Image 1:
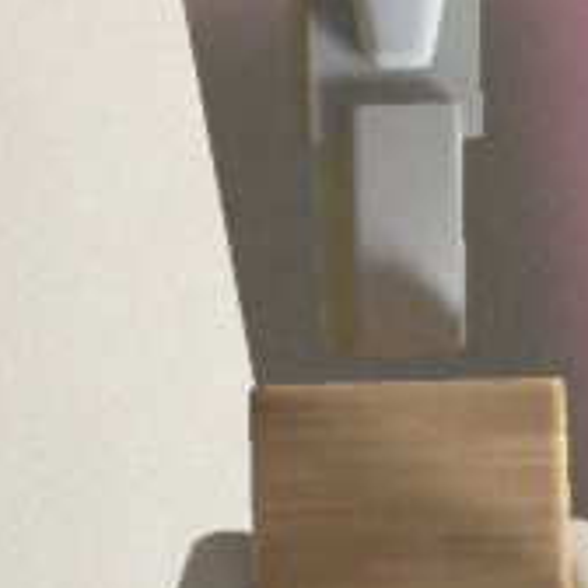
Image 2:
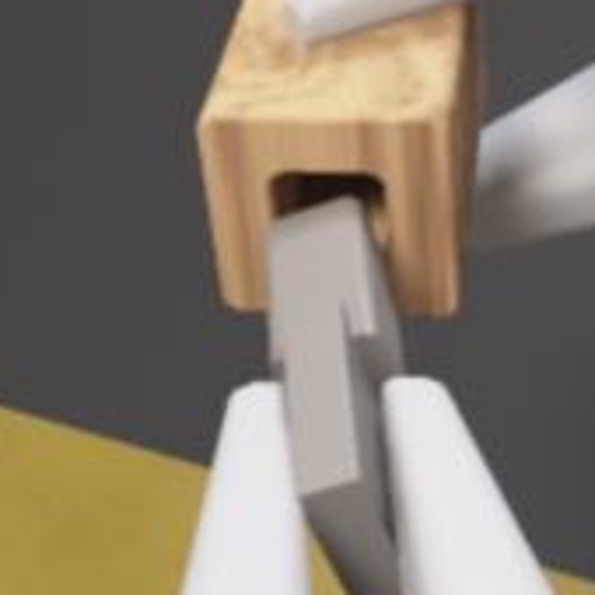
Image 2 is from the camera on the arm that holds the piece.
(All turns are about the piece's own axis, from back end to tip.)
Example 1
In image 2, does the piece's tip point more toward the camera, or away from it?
away
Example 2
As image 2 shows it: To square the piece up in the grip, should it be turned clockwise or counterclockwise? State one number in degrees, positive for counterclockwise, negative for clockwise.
-21
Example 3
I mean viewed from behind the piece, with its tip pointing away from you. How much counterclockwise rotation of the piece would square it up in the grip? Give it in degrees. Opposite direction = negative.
-21
